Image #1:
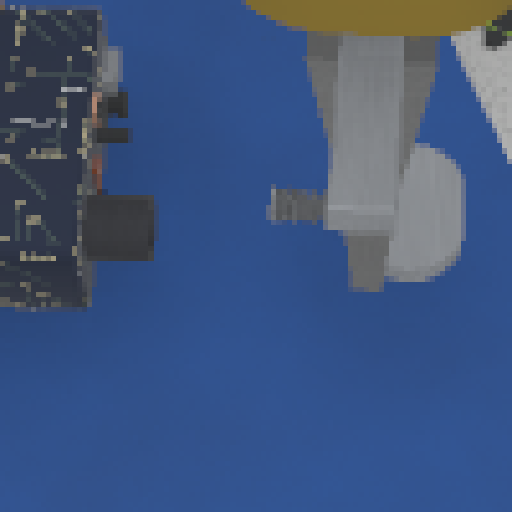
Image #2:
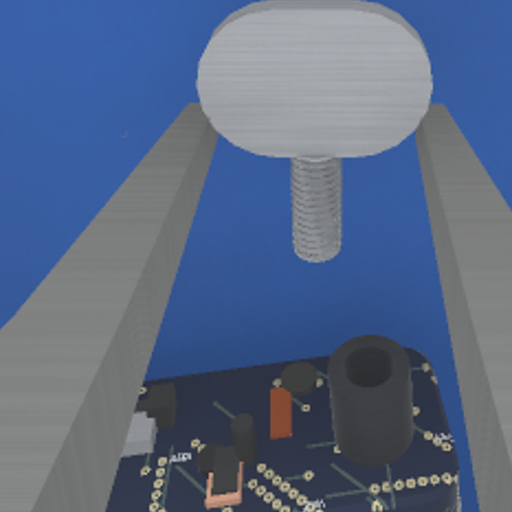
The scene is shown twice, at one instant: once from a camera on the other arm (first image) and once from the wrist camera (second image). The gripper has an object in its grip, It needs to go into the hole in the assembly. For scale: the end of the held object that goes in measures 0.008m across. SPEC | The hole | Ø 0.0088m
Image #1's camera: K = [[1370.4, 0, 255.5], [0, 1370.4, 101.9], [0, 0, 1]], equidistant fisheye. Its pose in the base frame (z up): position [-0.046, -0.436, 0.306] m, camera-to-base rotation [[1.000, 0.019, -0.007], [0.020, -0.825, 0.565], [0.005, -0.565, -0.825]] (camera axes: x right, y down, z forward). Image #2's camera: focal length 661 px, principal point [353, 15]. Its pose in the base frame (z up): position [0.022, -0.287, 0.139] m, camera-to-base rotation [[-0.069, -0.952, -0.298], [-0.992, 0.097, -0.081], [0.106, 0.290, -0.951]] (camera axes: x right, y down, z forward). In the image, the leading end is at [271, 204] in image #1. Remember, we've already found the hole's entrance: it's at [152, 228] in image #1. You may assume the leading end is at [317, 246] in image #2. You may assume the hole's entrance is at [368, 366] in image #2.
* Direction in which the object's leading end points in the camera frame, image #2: [-0.01, 0.94, 0.35]
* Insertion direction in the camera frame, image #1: [-1.00, -0.02, 0.01]
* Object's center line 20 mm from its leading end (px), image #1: [363, 209]
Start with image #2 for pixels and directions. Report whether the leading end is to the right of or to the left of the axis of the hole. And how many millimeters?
6.8 mm left
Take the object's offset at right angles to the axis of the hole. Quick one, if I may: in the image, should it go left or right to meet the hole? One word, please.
right
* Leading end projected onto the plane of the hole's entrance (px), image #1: [154, 202]
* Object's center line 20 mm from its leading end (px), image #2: [316, 139]
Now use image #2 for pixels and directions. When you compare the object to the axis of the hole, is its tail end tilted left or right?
Right
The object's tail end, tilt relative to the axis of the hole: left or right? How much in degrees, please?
4° right
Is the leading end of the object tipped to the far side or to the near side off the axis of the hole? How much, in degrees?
3° to the far side
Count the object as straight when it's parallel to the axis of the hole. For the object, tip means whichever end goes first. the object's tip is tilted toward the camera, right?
no
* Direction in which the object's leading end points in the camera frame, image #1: [-0.99, -0.05, 0.10]
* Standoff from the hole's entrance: 25.5 mm
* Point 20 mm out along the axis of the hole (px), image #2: [361, 270]
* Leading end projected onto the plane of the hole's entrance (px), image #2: [329, 370]
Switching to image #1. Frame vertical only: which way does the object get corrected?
Toward the bottom
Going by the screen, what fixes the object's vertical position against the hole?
Bring it lower
